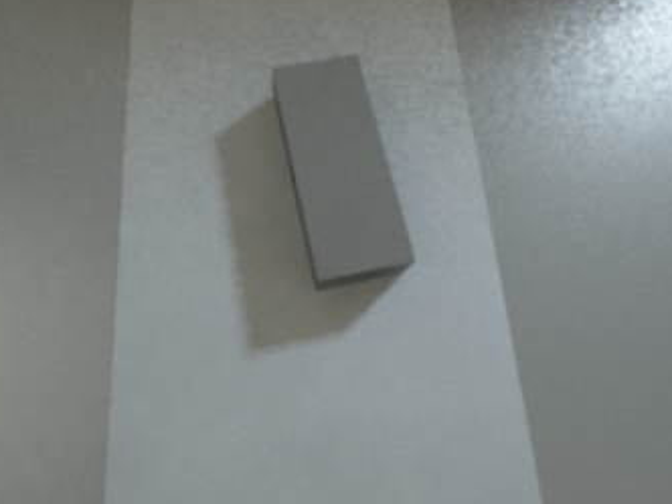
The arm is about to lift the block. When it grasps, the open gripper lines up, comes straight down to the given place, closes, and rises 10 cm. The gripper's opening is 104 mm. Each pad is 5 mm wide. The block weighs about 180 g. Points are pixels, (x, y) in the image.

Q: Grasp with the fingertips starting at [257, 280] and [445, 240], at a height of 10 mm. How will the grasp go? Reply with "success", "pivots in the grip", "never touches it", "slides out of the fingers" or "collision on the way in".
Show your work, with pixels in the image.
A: Way in: clear.
The fingers overlap it by 24 mm from their tips.
Width at the pads: 49 mm
Once gripped, the pads press on it head-on.
Weight: about 180 g
Center of mass: [336, 169], 50 mm horizontally from the middle of where it's gripped
The pads can hold that.
Answer: success
